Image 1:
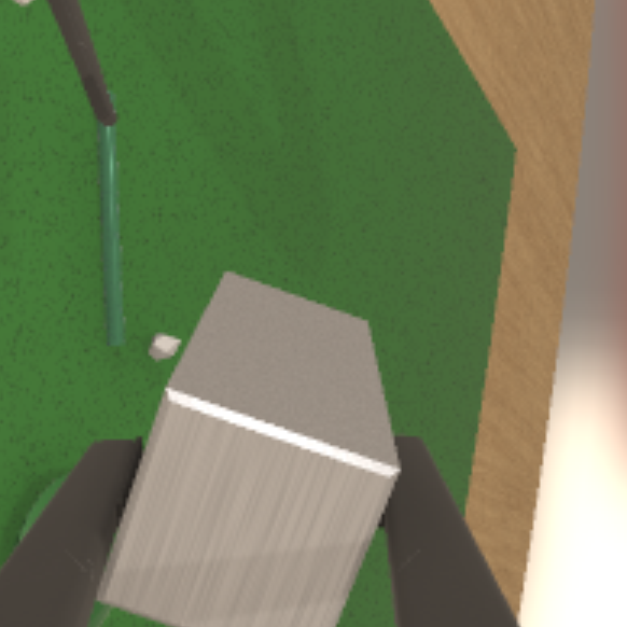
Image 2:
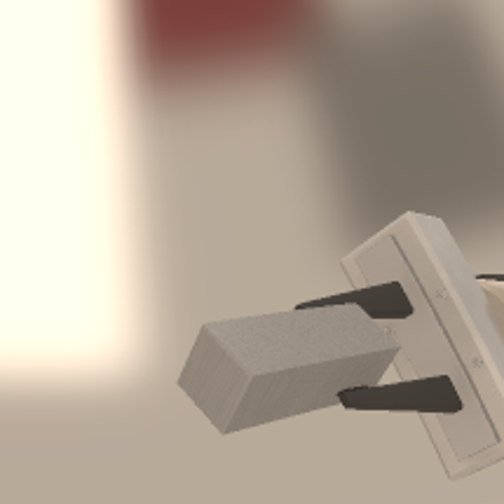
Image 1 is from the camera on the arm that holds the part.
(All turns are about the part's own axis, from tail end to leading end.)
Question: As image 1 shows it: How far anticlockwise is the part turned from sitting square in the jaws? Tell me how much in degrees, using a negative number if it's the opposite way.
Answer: -21
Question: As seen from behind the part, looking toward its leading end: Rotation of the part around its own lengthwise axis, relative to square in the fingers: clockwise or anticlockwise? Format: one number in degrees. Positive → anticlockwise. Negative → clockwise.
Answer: -21
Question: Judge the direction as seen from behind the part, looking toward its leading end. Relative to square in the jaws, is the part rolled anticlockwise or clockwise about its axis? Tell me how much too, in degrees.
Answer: Clockwise, 21°
